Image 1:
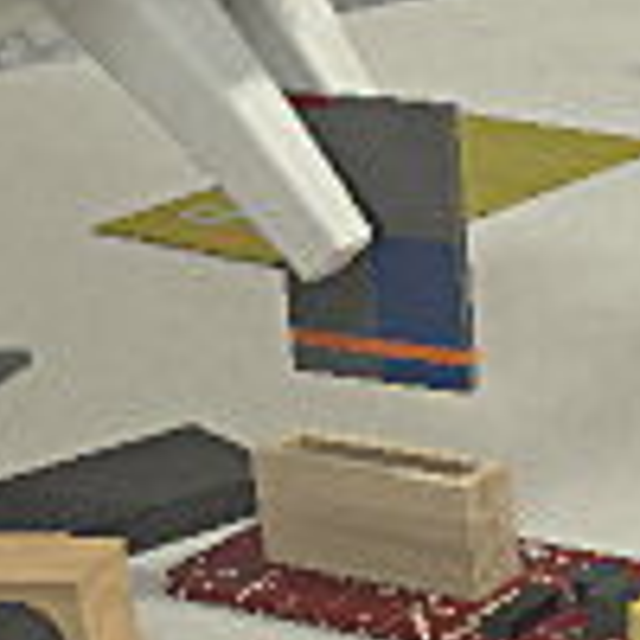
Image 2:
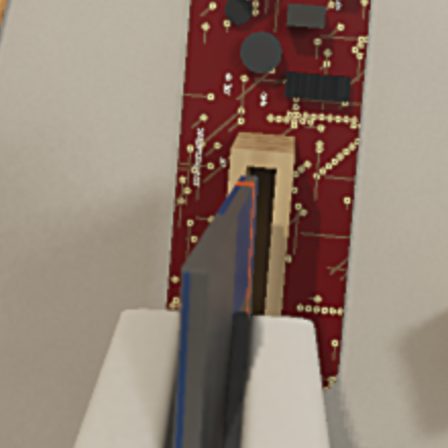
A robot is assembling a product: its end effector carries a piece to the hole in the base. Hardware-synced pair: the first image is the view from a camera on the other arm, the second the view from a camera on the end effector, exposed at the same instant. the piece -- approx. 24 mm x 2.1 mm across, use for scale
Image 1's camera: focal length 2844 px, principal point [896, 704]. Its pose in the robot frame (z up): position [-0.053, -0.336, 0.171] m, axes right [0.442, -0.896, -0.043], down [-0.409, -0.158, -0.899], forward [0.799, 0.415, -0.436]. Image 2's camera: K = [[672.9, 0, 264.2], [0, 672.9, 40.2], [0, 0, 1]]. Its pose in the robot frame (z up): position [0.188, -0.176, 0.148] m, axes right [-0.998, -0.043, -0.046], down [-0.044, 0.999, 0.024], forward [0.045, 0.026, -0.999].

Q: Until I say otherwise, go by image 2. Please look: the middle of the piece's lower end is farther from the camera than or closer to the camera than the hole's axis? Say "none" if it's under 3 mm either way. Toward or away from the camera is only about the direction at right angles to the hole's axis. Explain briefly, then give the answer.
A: Image 2: leading end at [244, 272], hole at [253, 261]
Image 1: leading end at [385, 380], hole at [378, 456]
Let g be the gap along the axis, d the offset away from image 2's camera, and s the offset to the right in image 2
s ≈ -0.9 mm
In image 2 it looks 1.5 mm out along the axis: 0.34 g + 0.94 d + 0.01 s = 1.5
In image 1 it looks 8.4 mm out along the axis: 0.94 g + 0.25 d - 0.24 s = 8.4
Solving: g = 9.2 mm, d = -1.7 mm
Answer: none
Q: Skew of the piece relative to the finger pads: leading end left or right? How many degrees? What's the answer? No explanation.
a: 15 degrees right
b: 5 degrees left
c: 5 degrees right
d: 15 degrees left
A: c
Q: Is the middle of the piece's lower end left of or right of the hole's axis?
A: Left
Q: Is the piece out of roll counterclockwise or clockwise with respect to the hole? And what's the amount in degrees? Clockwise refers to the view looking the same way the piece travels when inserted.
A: 2 degrees counterclockwise
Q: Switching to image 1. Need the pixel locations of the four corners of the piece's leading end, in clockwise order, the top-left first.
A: [294, 371], [305, 366], [478, 390], [467, 395]
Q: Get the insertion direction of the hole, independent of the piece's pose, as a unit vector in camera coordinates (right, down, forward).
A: [0.04, 0.90, 0.44]
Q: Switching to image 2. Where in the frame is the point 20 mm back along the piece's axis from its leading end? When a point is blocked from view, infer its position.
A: [215, 350]
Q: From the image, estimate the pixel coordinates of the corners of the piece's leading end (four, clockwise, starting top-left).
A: [241, 175], [258, 176], [248, 369], [231, 367]
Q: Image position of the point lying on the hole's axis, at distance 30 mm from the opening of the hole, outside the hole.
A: [233, 376]
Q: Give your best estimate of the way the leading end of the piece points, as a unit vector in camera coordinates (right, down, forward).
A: [0.11, -0.02, 0.99]
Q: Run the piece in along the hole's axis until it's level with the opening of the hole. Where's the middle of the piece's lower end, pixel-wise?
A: [249, 247]
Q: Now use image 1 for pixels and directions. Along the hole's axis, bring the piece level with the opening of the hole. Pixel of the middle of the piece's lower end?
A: [394, 456]
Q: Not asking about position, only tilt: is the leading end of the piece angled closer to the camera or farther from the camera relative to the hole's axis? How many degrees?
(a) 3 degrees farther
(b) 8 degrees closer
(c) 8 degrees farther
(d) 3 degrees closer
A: d
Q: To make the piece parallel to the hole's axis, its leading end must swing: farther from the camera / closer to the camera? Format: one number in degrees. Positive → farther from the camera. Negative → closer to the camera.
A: +3
